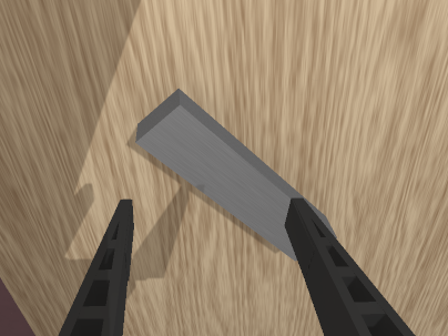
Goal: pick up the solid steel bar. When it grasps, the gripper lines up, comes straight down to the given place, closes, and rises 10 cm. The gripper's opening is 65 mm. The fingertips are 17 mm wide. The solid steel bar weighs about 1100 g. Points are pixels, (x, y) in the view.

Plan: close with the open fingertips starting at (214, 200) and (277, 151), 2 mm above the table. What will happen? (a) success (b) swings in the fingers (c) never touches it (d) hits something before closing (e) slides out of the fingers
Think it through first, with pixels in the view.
Way in: clear.
The fingers overlap it by 18 mm from their tips.
Width at the pads: 40 mm
Once gripped, the pads press on it head-on.
Weight: about 1100 g
Center of mass: (243, 184), 2 mm horizontally from the middle of where it's gripped
The pads can hold that.
Answer: a
